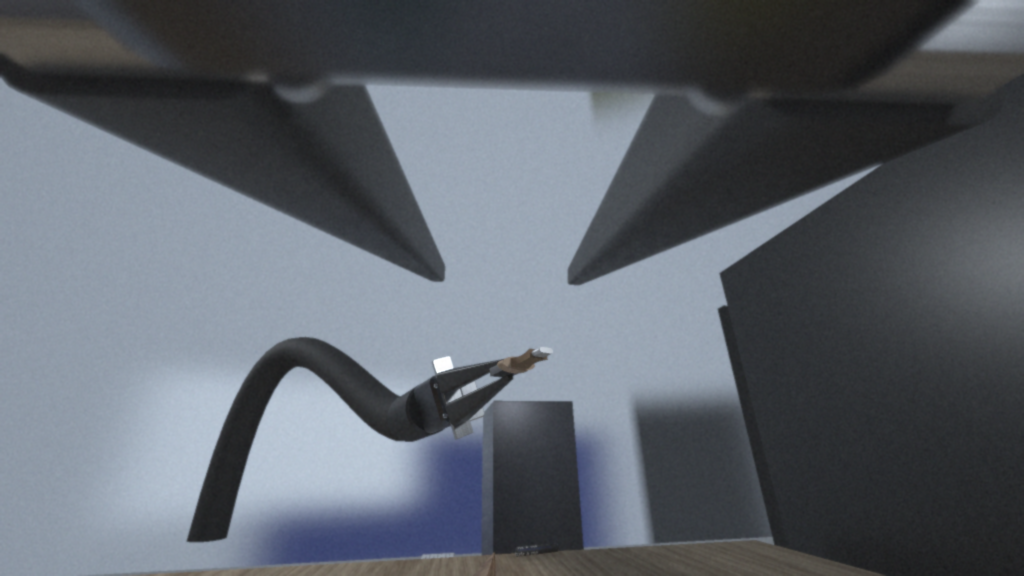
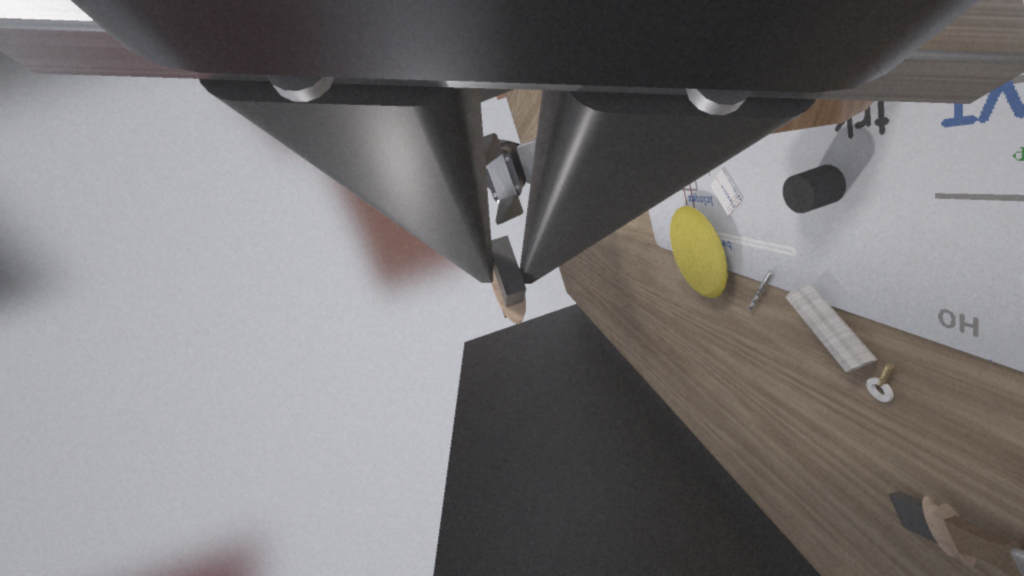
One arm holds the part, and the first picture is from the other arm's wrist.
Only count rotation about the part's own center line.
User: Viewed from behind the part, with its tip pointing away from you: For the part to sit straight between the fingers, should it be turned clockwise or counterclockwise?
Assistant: clockwise
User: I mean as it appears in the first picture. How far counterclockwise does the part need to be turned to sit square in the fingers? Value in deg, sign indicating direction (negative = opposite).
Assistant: +20
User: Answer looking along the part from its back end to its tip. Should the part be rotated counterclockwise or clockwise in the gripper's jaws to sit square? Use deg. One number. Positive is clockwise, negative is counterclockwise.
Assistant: +20
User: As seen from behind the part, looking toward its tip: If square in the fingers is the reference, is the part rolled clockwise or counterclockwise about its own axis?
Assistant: counterclockwise
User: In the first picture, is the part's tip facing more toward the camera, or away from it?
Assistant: toward
